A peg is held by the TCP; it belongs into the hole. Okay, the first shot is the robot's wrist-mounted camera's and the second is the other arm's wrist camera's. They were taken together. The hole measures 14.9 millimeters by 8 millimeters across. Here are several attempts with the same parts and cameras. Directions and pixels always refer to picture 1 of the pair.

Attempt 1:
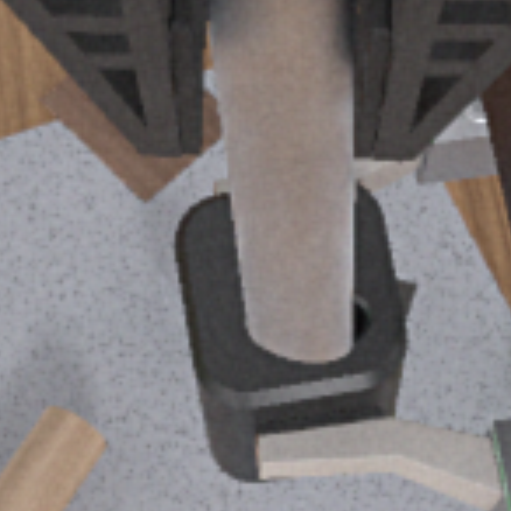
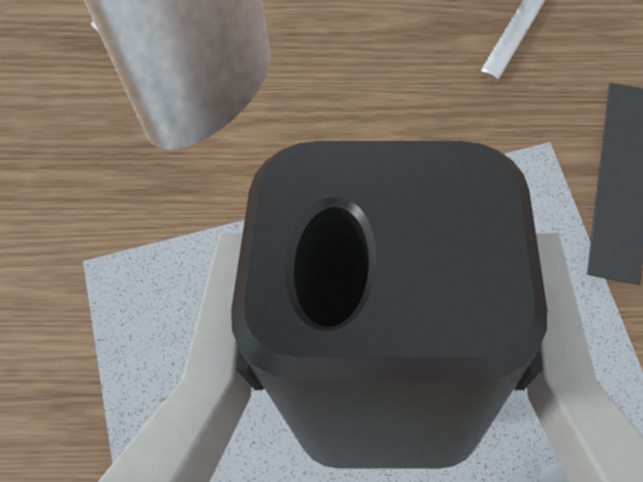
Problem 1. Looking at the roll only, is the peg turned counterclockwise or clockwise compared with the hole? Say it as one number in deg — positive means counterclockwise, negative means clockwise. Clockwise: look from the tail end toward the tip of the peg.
-23
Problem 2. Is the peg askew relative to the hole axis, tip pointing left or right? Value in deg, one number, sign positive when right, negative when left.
1
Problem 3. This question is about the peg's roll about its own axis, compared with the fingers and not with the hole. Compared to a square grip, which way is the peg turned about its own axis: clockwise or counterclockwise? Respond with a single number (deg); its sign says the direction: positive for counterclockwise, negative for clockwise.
-13

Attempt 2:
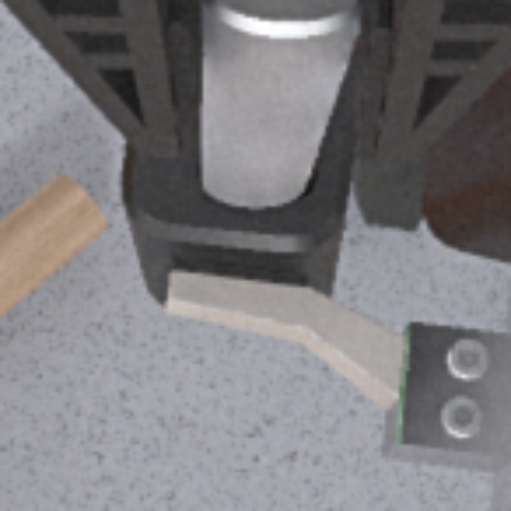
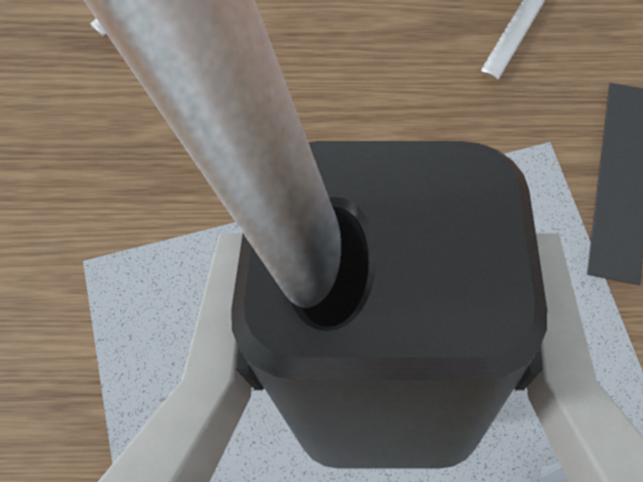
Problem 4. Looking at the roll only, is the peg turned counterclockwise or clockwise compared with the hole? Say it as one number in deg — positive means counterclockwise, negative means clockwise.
5
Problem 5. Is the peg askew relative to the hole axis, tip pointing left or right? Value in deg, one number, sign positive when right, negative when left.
-2
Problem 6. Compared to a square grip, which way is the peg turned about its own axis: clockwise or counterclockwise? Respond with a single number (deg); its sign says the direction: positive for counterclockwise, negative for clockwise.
0

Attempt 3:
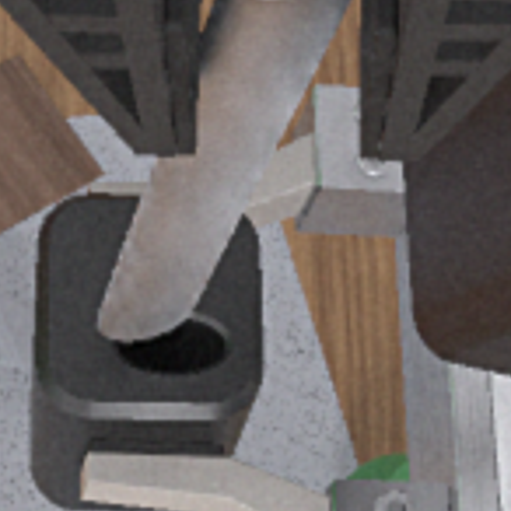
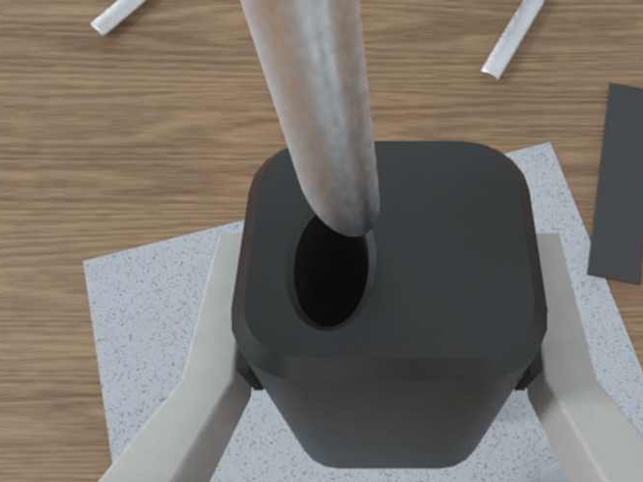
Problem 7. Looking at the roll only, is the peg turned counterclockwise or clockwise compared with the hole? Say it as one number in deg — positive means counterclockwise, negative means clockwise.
22
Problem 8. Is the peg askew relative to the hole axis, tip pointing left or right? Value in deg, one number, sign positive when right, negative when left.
-4
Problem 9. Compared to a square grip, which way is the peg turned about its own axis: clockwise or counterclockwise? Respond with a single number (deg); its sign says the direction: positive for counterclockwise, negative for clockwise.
25
